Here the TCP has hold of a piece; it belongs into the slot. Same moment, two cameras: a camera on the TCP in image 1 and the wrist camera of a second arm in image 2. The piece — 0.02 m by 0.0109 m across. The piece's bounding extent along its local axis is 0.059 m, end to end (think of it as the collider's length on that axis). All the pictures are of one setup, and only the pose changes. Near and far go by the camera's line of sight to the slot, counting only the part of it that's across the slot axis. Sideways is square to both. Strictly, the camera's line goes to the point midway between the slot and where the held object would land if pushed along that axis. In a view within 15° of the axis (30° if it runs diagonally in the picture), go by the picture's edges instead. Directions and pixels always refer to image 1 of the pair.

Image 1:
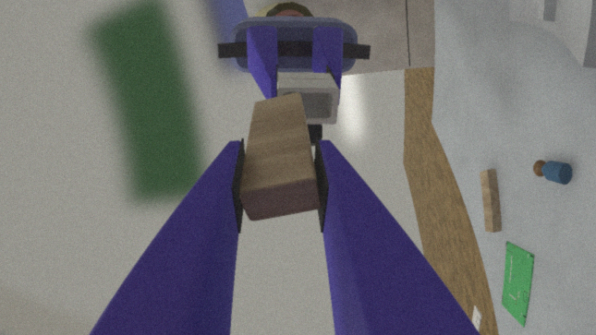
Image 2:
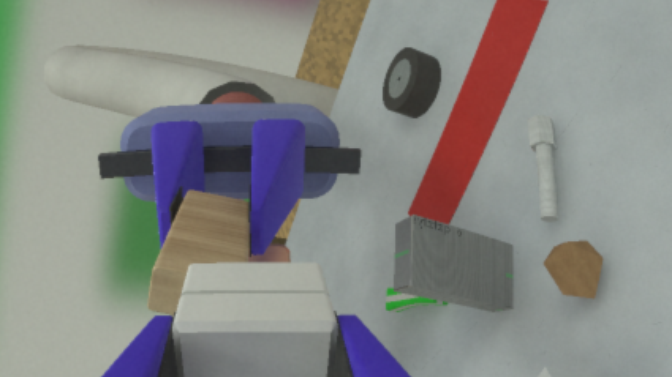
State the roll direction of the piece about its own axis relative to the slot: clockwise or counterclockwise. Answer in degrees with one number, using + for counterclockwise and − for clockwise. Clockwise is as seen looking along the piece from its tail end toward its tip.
13.7
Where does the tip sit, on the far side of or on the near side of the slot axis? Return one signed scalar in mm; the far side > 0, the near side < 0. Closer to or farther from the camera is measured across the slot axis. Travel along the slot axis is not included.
-1
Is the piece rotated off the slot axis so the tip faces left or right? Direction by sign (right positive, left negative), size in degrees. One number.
0.0
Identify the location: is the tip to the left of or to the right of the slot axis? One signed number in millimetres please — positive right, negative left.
-12
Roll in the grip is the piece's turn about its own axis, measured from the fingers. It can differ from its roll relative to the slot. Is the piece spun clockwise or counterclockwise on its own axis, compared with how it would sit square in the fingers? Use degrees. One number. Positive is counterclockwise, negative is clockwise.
13.7
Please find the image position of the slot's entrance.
[308, 106]
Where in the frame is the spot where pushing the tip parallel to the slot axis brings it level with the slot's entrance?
[279, 106]
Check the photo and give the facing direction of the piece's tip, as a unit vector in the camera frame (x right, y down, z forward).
[-0.03, -0.60, 0.80]

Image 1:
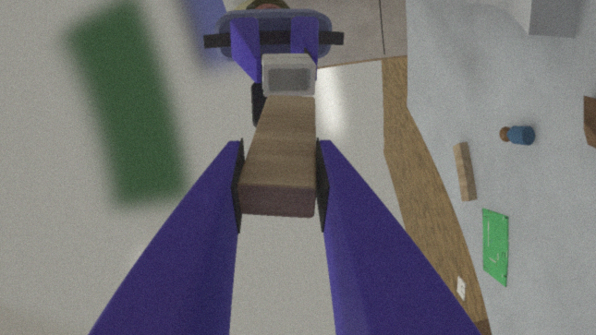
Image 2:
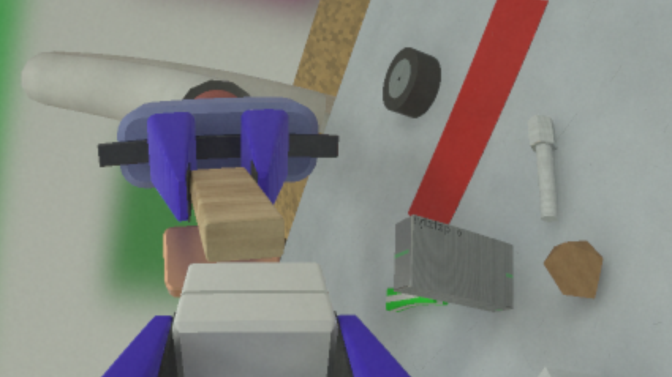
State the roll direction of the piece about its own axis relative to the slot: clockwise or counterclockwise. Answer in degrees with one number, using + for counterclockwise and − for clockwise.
0.0
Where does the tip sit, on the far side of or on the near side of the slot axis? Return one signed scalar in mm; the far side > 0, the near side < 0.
2
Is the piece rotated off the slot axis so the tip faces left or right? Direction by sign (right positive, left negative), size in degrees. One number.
9.8
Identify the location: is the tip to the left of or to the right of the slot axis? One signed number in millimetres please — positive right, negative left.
-3
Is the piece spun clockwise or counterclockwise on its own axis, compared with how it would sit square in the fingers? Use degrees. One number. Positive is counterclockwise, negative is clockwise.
0.0
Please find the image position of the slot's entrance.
[289, 80]
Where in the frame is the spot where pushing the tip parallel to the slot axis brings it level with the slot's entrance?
[285, 86]
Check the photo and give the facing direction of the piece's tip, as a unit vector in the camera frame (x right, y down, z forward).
[0.07, -0.61, 0.79]

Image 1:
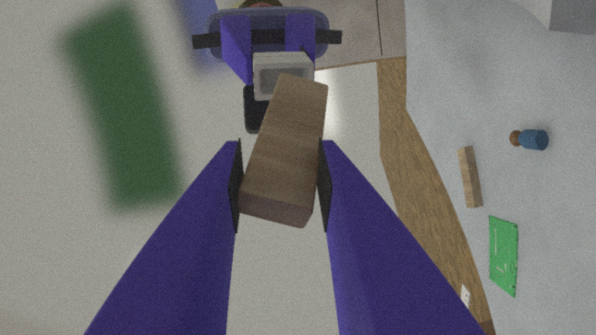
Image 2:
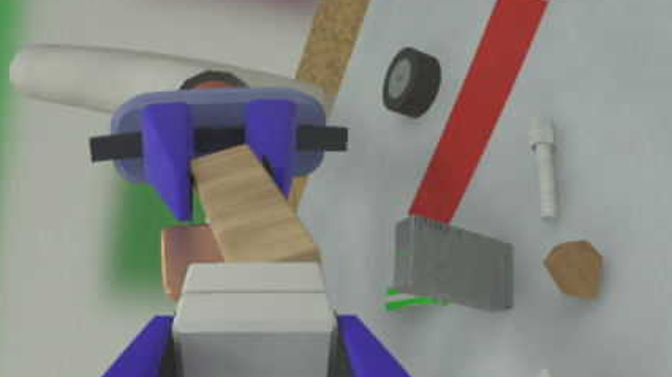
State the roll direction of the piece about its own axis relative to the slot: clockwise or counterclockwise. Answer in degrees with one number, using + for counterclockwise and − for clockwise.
-12.0
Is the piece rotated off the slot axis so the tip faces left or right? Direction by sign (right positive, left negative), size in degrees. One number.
20.5
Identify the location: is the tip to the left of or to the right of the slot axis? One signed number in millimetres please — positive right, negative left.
6
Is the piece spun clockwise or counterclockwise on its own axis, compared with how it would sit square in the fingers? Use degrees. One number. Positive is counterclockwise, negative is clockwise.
-11.3
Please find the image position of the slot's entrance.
[284, 81]
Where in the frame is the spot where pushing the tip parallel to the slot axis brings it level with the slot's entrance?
[297, 79]
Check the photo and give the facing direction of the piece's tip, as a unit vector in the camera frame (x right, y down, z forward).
[0.16, -0.76, 0.63]
